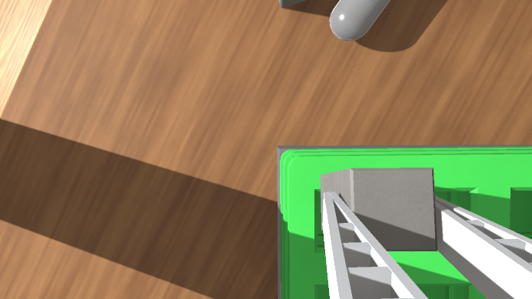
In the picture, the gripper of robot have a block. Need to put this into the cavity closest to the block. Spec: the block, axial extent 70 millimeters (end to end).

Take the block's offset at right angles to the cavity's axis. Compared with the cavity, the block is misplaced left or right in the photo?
Left
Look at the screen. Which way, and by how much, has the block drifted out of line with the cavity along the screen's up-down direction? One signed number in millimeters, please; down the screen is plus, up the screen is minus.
-11.2 mm
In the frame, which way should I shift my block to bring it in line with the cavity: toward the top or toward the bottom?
bottom
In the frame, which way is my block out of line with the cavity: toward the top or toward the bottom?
top
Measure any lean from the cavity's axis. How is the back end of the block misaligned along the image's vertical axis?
Tilted up
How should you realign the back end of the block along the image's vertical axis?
Tilt it down
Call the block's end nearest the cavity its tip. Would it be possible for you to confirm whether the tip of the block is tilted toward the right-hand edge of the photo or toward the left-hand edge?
It is tilted toward the right-hand edge.
